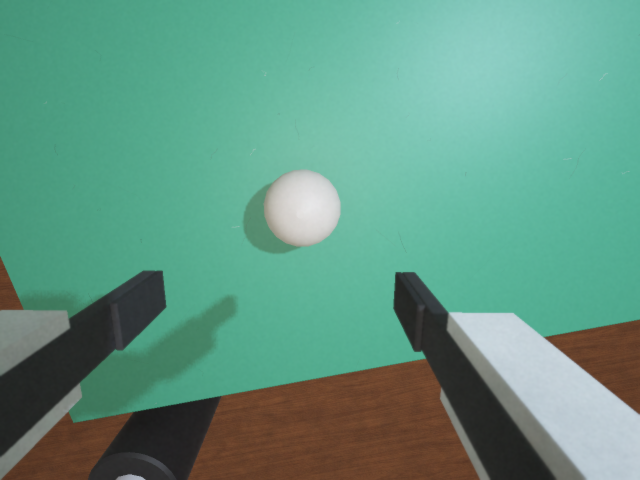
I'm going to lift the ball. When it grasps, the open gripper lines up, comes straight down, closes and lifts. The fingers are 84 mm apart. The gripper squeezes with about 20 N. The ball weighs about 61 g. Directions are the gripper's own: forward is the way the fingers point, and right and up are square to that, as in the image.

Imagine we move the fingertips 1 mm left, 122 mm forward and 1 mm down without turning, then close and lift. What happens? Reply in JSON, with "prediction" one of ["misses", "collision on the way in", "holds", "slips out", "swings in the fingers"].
{"prediction": "slips out"}

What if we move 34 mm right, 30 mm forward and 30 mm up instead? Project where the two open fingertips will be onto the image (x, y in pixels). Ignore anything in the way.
(268, 198) and (463, 200)

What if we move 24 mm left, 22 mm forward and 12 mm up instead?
(128, 241) and (328, 243)

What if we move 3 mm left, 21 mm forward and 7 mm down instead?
(181, 286) and (375, 287)

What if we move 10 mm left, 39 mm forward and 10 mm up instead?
(177, 237) and (356, 238)
